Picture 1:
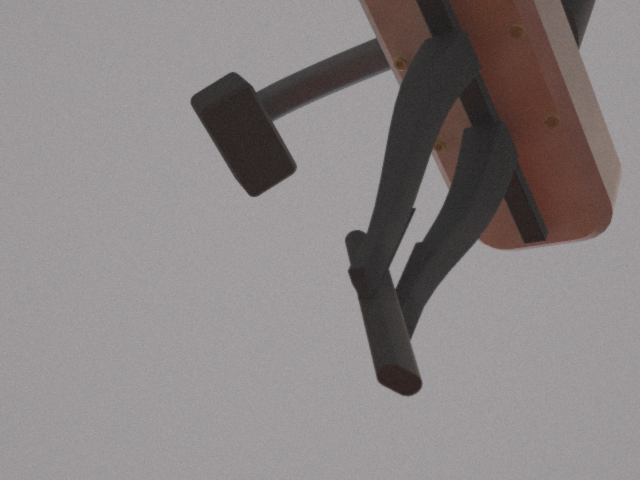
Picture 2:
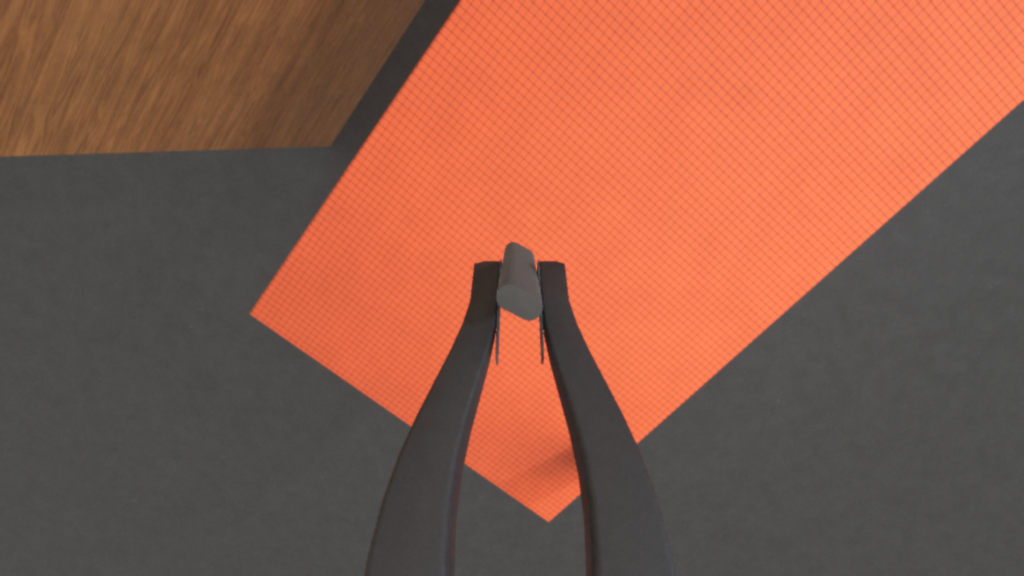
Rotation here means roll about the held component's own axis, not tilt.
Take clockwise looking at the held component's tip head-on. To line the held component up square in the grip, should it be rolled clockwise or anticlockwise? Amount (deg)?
Clockwise, 29.1°
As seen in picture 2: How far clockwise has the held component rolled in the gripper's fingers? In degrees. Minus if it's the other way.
+29.1
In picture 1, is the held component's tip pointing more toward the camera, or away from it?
Toward
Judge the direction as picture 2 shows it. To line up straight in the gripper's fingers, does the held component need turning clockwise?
No
